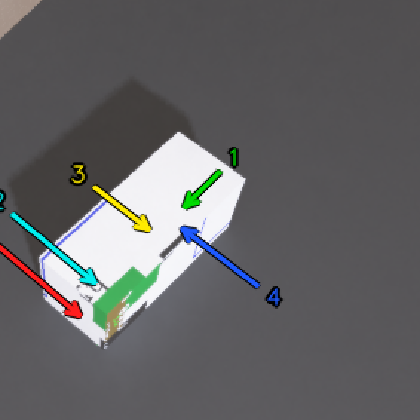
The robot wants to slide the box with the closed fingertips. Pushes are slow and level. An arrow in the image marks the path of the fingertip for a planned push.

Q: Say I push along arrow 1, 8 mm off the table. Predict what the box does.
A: It slides along with almost no turn.
